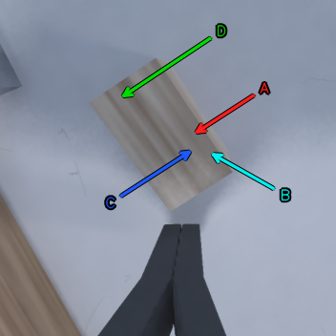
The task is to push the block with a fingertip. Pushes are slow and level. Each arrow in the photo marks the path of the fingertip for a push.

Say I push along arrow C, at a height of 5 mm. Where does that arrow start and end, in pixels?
From [121, 195] to [189, 152]

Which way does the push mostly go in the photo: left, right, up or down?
right

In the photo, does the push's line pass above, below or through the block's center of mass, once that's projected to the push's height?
Below it

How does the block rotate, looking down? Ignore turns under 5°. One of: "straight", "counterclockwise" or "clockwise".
counterclockwise
